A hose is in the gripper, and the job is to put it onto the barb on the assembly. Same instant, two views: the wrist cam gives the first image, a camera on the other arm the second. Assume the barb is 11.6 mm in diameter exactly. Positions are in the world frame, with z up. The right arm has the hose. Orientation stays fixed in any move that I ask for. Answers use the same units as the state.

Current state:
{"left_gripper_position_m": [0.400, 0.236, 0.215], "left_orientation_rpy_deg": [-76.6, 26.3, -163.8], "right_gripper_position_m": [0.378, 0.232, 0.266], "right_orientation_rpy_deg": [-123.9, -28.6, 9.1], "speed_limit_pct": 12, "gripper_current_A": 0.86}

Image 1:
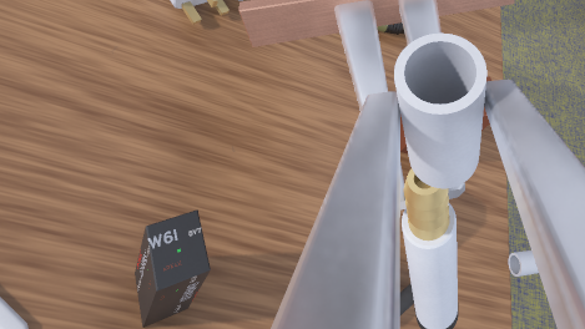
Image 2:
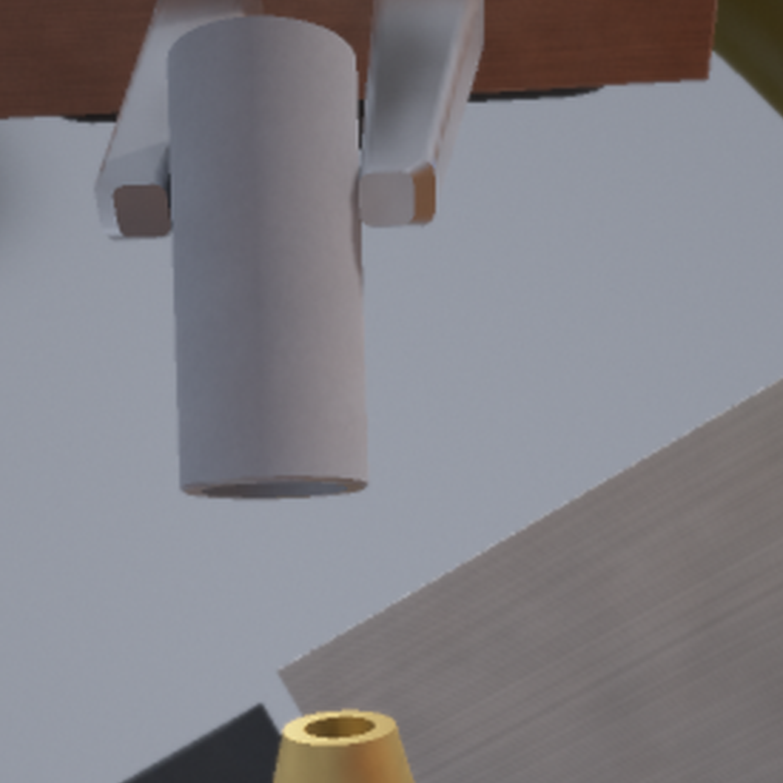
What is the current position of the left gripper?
[0.400, 0.236, 0.215]
